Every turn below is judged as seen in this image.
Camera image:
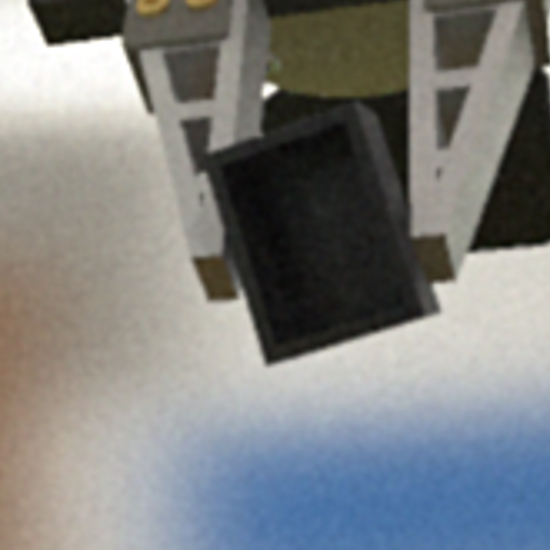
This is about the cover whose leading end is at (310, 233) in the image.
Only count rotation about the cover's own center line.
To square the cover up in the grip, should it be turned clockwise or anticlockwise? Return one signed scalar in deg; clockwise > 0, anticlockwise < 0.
13
